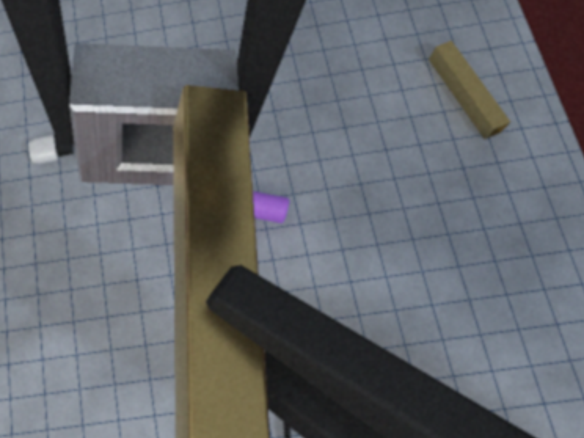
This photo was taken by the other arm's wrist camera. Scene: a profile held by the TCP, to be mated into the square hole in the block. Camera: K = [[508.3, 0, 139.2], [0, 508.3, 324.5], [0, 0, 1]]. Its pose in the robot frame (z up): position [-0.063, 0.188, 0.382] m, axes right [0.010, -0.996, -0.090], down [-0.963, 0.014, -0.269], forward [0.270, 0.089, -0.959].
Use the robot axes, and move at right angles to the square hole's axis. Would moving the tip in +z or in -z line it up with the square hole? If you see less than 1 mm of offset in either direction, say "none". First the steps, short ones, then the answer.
Move right ≈ -14.6 mm, along [0.00, -1.00, -0.01]
Move away from the camera ≈ 13.1 mm, along [-0.08, 0.01, -1.00]
z: -14.6 × -0.01 + 13.1 × -1.0 = -13.0 mm
Answer: -z
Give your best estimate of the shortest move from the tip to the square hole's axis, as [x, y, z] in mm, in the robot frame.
[-1.0, 14.7, -12.9]
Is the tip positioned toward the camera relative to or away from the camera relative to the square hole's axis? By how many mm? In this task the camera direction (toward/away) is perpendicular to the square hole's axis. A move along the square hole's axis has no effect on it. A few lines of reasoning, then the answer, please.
Tip at [208, 111], square hole at [151, 149]
Gap along the axis ≈ 0.2 mm
Pushed straight in, it lands at [208, 111]
Its miss has a component of 35.7 px toward the camera
Scale that way ≈ 2.72 px/mm
Offset = 35.7 / 2.72 = 13.1 mm
Answer: 13.1 mm toward
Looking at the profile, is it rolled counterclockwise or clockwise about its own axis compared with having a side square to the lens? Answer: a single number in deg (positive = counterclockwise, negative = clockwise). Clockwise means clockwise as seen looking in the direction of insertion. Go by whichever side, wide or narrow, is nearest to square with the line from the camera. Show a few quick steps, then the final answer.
Across its tip, its midline runs from [177, 108] to [237, 114]
Square to the camera, that would run from [177, 114] to [239, 108]
So it's rolled about 15° clockwise
Answer: -15
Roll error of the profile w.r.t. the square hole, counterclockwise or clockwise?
clockwise
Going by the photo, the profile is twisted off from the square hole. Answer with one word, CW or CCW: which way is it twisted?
CW
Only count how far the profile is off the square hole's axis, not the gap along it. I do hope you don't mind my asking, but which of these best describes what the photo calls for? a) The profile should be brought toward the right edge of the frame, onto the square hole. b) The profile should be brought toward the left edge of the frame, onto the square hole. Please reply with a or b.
b
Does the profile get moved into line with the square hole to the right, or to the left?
left
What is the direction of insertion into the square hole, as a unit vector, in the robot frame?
[1.00, 0.00, -0.08]
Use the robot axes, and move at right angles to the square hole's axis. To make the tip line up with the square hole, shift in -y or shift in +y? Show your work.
Move right ≈ -14.6 mm, along [0.00, -1.00, -0.01]
Move away from the camera ≈ 13.1 mm, along [-0.08, 0.01, -1.00]
y: -14.6 × -1.0 + 13.1 × 0.01 = 14.7 mm
Answer: +y
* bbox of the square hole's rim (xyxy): [121, 126, 184, 169]
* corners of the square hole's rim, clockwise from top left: [121, 126], [184, 129], [178, 169], [121, 167]
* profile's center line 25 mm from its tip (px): [211, 199]
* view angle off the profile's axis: 47°
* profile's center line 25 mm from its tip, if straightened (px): [211, 199]
